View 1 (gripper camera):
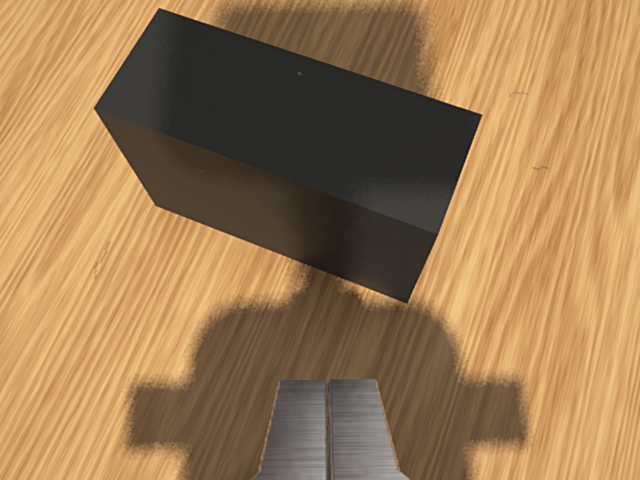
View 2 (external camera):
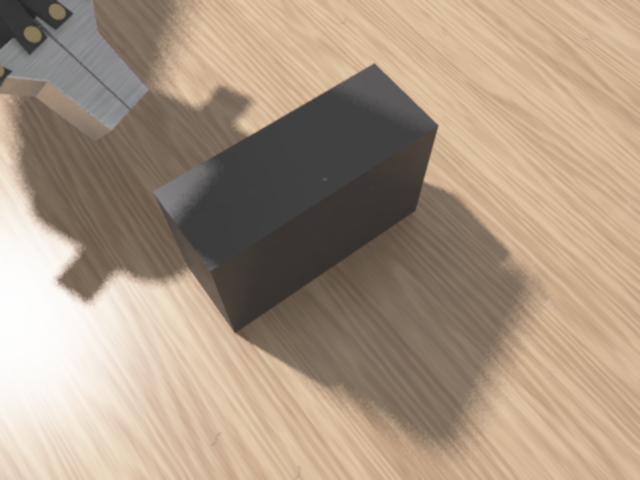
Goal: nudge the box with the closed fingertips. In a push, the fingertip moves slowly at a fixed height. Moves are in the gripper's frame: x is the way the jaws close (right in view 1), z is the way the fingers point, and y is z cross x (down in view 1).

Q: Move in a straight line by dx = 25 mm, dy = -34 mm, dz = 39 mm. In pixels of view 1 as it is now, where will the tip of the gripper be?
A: [432, 183]

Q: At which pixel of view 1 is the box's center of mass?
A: [293, 167]

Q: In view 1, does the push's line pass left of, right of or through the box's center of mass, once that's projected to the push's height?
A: Right of it

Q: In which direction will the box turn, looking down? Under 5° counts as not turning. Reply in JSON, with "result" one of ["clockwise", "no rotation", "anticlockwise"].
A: {"result": "anticlockwise"}

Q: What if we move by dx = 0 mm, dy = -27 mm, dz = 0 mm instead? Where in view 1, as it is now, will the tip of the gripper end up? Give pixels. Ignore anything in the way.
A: [326, 302]

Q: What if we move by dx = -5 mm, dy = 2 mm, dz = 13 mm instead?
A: [304, 383]
